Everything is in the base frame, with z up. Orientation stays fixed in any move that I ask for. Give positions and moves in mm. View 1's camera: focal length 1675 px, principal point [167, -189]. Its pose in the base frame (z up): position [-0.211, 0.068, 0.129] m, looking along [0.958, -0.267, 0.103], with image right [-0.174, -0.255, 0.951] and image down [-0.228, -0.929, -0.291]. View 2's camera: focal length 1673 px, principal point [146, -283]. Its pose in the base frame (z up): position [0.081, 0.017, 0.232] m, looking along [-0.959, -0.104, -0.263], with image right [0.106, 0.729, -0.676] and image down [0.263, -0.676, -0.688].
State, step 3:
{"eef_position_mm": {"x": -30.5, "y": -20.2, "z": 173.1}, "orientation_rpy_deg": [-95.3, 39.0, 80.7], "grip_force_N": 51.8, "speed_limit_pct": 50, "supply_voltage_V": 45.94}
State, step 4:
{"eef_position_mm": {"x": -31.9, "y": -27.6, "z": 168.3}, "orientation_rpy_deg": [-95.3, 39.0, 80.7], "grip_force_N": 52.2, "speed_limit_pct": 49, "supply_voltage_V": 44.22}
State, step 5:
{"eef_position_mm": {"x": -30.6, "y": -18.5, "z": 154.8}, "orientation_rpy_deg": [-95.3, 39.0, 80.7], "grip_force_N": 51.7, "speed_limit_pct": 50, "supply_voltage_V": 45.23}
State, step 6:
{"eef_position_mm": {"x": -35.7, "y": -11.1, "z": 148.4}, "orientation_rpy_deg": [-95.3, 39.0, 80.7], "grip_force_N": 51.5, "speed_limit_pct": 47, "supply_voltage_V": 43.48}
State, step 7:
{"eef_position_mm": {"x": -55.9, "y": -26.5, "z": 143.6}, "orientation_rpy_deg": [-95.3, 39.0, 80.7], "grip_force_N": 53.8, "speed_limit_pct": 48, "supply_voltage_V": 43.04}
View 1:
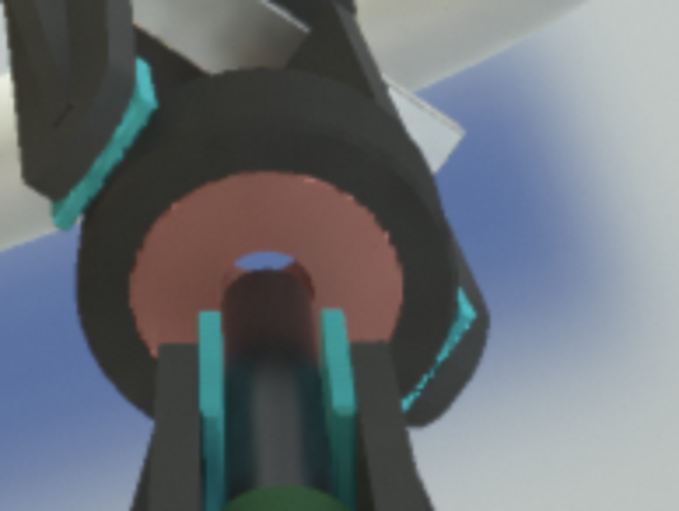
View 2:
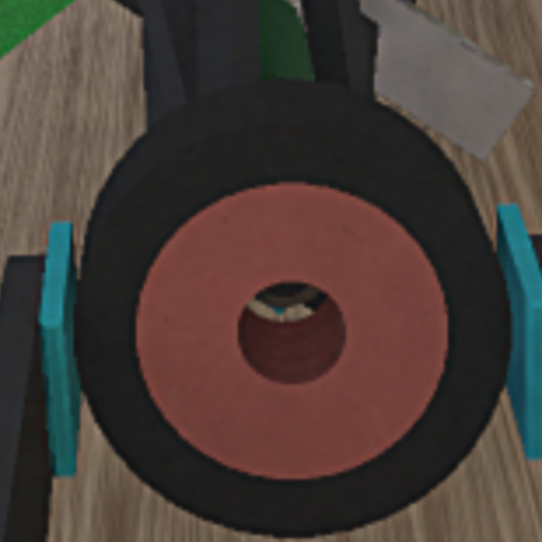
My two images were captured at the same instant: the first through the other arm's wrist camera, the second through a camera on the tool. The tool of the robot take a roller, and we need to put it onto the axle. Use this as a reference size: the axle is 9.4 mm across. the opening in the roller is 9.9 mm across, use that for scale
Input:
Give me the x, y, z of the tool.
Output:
{"x": -55.9, "y": -26.5, "z": 143.6}
